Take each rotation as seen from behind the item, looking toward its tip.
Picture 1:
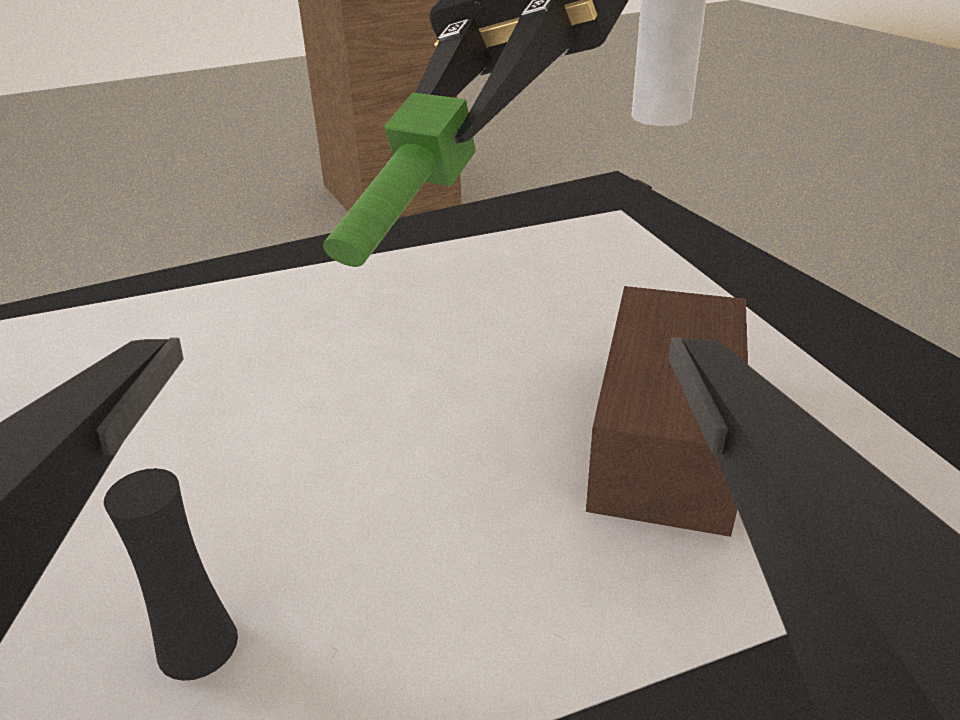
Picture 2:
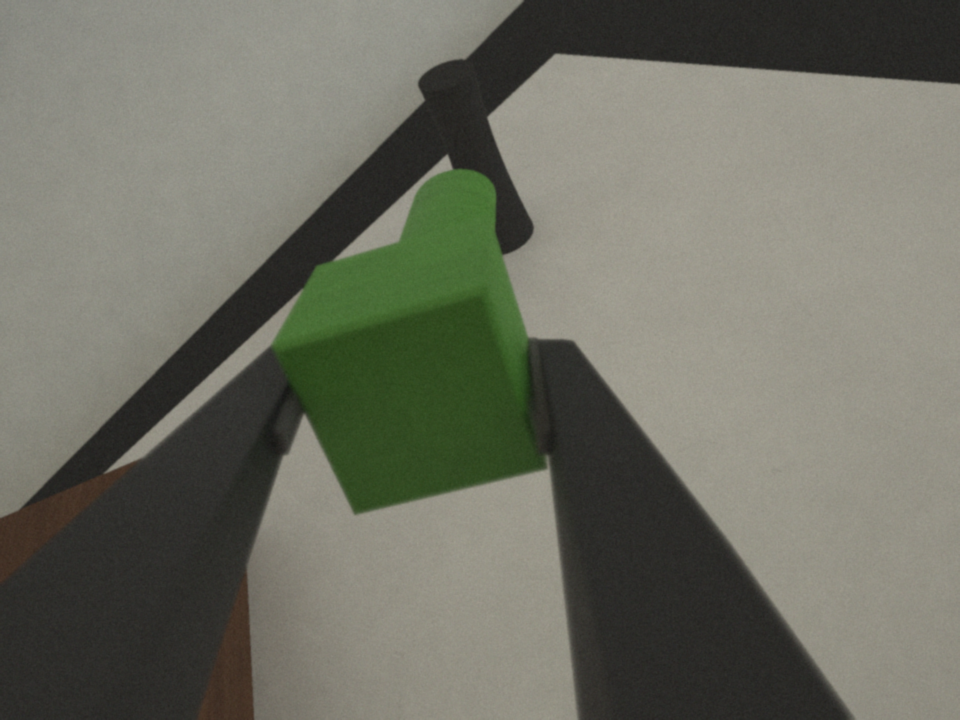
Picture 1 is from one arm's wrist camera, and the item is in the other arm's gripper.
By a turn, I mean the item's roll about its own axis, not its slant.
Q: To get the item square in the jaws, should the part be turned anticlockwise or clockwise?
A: clockwise
